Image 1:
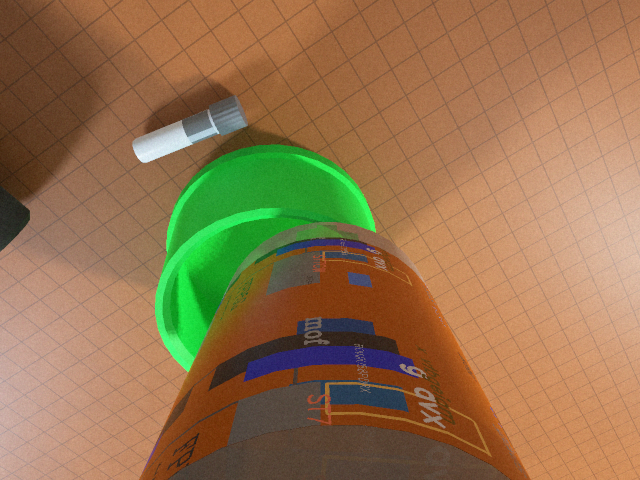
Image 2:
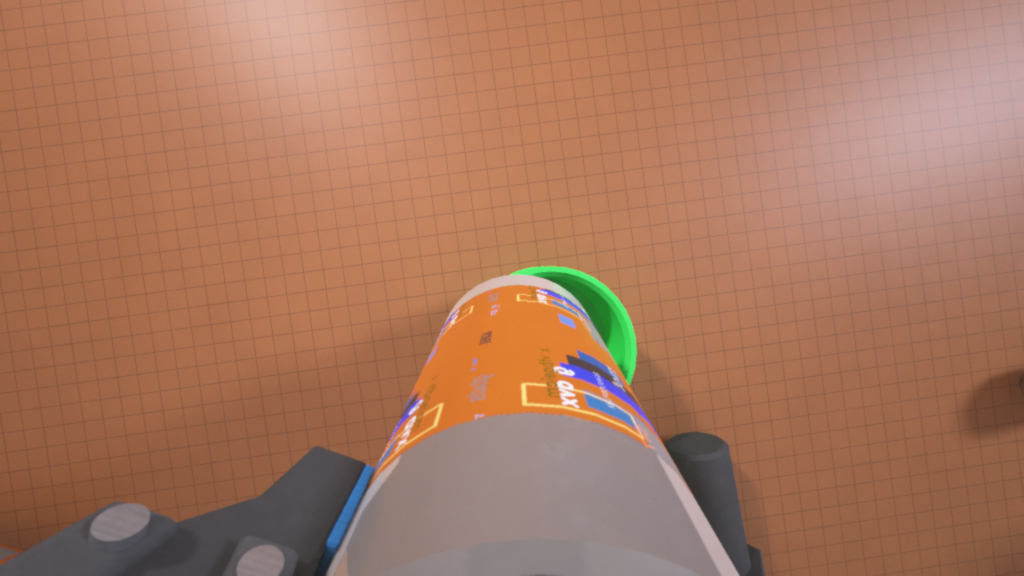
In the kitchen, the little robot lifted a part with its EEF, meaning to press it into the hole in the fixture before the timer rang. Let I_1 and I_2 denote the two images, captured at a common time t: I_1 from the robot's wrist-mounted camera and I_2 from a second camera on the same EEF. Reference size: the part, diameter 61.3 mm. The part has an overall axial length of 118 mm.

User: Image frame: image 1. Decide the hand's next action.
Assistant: Swing the part's back end 4.6° right and 14.5° away from the camera, pivoting on its leading end. Shift the part 14.8 mm left and 1.9 mm away from the camera. Then slide it straight in.
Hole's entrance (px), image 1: [277, 313]
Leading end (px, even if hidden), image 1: [327, 320]
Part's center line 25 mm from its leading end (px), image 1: [328, 362]
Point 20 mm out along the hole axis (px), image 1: [279, 357]
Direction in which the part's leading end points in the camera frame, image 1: [-0.01, -0.27, 0.96]
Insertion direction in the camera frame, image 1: [-0.11, -0.49, 0.86]
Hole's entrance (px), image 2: [551, 352]
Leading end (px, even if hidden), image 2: [518, 347]
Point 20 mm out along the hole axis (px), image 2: [557, 360]
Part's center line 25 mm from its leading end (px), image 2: [519, 377]
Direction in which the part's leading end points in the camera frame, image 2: [-0.01, -0.27, 0.96]
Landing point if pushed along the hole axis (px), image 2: [517, 344]
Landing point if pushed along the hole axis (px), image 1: [323, 302]
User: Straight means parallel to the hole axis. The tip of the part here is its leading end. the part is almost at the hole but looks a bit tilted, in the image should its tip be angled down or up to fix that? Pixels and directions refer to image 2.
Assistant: its tip should be angled down.
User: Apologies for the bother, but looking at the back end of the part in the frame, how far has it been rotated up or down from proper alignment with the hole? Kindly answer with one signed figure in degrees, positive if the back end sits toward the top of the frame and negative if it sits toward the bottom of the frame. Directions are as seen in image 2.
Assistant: -15.1°
